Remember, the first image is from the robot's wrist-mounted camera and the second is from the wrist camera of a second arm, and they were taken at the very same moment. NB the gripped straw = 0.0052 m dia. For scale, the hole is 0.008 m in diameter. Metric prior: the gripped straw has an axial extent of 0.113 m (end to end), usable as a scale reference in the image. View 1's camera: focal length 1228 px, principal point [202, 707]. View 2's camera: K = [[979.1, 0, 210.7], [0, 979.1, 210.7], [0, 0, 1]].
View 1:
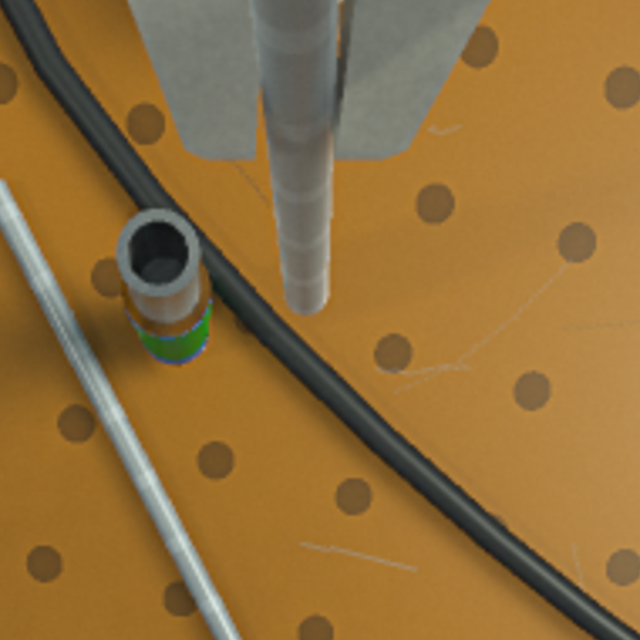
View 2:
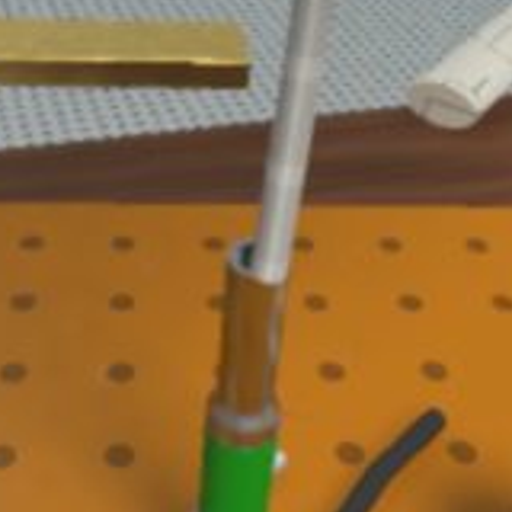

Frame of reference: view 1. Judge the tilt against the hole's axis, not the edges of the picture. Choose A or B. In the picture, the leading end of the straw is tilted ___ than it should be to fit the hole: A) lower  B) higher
A
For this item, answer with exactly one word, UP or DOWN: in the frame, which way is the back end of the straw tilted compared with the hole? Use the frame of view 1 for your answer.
UP
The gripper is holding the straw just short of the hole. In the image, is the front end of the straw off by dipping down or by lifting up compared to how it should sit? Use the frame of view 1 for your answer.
down
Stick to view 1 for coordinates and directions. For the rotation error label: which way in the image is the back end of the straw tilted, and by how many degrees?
Left, 5°
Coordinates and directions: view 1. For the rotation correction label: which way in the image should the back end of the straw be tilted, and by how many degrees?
Right, 5°
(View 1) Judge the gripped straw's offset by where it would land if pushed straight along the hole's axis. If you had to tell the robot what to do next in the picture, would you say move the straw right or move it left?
I'd say move it left.
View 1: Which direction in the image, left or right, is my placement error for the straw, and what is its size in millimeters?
Right, 18.2 mm
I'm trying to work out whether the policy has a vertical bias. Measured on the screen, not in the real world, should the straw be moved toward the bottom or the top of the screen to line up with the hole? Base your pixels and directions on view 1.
Top
